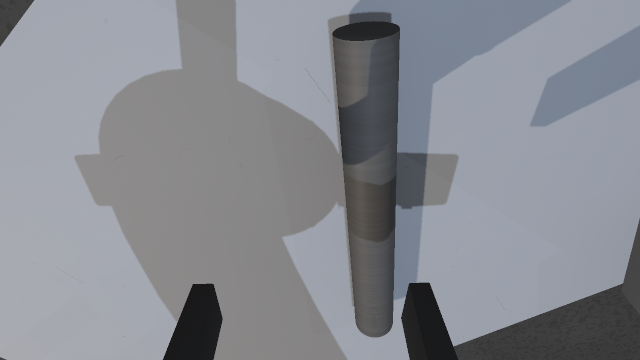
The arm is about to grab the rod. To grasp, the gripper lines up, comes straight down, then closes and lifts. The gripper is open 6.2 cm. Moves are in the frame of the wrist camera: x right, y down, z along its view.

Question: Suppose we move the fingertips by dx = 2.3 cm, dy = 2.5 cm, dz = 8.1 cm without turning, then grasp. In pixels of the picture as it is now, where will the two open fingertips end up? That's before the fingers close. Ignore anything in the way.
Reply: [300, 298] and [412, 297]

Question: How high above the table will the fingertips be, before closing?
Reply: 0.9 cm

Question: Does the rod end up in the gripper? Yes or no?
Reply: Yes
